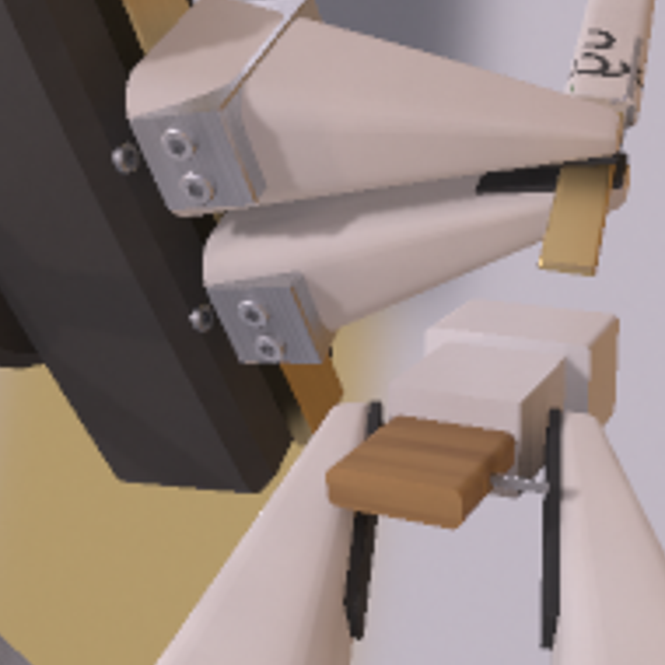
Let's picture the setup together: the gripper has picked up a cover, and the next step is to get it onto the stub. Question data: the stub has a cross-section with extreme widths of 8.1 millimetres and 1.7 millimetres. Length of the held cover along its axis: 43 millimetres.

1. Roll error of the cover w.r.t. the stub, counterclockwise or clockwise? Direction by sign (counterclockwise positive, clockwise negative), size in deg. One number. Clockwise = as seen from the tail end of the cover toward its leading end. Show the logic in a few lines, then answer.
Across its leading end, its midline runs from (468, 347) to (617, 365)
Matched to the stub, that would run from (469, 337) to (616, 376)
So it's rolled about 8° counterclockwise
Answer: 8

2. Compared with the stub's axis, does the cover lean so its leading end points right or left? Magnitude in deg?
Right, 13°

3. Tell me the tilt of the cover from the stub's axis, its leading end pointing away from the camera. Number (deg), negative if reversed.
24

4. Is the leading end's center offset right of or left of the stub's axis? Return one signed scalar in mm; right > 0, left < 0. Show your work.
Leading end at (541, 356), stub at (566, 270)
Gap along the axis ≈ 15.8 mm
Pushed straight on, it lands at (560, 275)
Its miss has a component of 5.3 px left
Scale that way ≈ 7.38 px/mm
Offset = 5.3 / 7.38 = 0.7 mm
Answer: -0.7
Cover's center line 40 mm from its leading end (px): (408, 483)
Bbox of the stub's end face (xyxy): [540, 264, 592, 276]
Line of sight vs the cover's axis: 25°
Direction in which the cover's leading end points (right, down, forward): [0.40, -0.22, 0.89]
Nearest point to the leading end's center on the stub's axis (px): (548, 352)
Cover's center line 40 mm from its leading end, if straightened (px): (475, 631)
